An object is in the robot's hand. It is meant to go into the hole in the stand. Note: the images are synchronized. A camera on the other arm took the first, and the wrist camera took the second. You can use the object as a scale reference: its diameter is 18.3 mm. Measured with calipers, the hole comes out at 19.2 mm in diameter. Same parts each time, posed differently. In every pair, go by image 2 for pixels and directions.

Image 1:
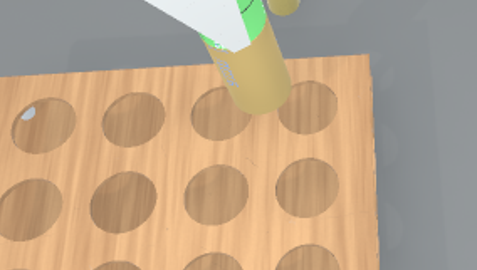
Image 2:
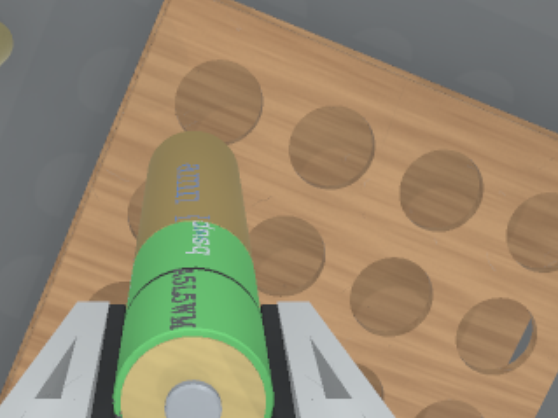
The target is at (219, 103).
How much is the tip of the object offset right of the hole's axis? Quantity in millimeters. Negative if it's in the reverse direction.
-8.4
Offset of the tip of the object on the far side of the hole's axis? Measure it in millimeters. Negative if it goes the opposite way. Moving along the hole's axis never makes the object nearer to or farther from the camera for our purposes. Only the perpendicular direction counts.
9.5
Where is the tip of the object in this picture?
(193, 173)
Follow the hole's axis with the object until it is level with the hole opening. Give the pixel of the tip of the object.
(190, 153)

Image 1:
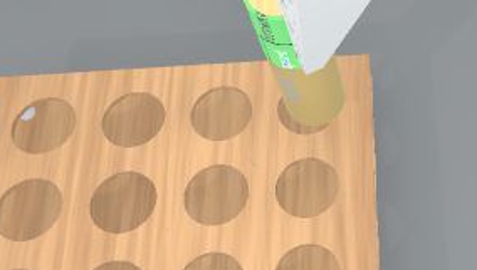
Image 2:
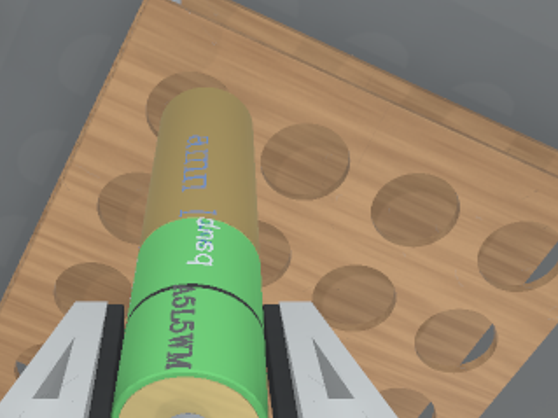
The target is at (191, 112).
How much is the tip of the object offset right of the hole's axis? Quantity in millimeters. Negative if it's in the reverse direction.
3.4
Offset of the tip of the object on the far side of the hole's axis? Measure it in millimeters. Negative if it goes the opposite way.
-2.5
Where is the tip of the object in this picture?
(206, 127)
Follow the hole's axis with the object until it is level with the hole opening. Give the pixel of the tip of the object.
(207, 103)
